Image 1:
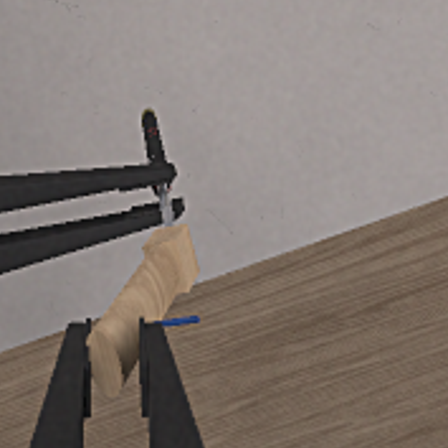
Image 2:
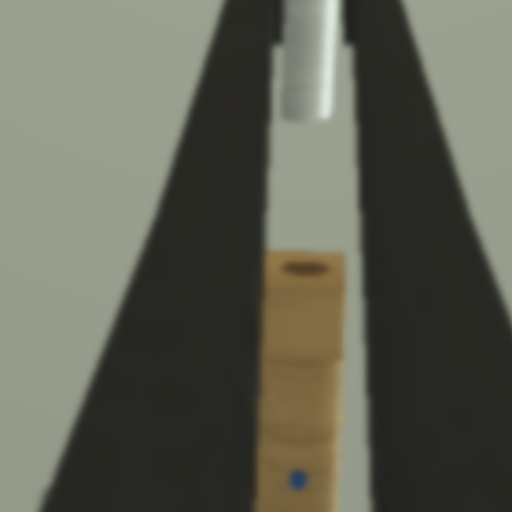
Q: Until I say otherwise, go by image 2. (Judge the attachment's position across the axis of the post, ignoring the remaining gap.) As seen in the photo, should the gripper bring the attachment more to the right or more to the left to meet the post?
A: It should bring it more to the left.

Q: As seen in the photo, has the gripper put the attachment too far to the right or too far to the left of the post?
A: It has put it too far to the right.

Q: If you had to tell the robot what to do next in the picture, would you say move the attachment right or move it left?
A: I'd say move it left.

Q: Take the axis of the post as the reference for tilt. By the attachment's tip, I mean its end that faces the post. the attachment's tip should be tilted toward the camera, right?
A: yes

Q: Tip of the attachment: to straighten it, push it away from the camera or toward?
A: Toward

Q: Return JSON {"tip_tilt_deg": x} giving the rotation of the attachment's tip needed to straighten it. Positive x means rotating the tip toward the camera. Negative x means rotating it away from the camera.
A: {"tip_tilt_deg": 17}
